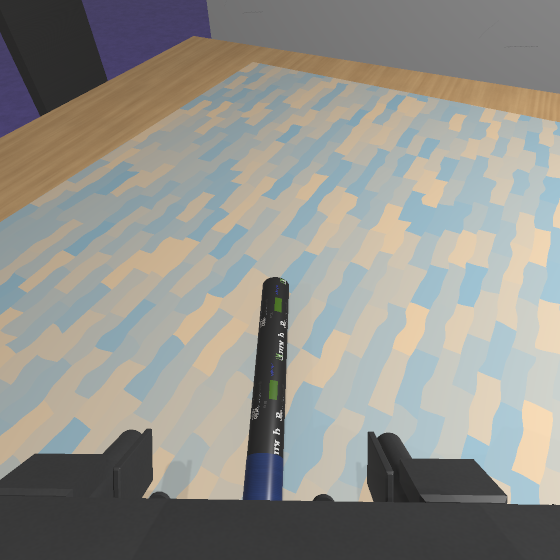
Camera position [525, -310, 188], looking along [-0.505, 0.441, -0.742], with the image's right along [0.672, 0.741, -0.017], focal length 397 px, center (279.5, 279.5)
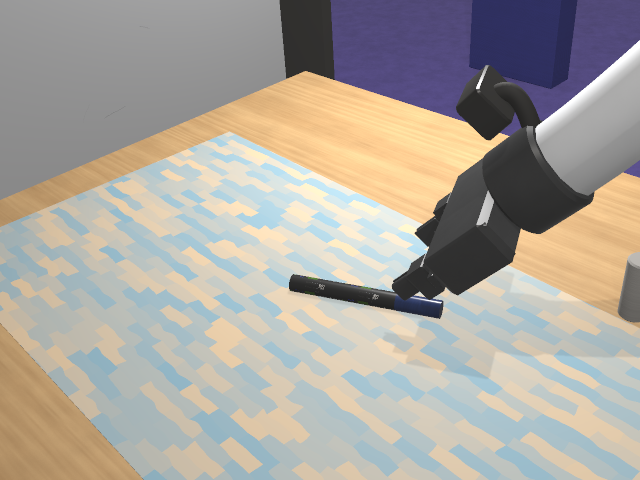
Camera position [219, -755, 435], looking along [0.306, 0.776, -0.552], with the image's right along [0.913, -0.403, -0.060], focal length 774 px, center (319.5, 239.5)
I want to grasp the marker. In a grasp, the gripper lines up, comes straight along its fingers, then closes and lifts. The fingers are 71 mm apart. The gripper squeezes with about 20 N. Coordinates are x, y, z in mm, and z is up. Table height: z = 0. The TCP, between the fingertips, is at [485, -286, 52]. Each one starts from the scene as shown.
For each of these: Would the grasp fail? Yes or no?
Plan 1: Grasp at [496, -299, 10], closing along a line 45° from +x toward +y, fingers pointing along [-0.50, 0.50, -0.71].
No
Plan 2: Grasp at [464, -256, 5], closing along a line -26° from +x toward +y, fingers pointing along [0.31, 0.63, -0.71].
Yes
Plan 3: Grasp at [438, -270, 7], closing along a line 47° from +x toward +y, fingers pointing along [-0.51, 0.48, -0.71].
No
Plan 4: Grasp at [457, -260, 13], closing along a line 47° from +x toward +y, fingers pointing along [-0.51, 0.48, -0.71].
No
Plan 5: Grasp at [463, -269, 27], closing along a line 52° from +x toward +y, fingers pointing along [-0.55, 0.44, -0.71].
Yes
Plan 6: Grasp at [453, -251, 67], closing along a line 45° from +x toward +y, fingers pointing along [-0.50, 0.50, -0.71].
Yes
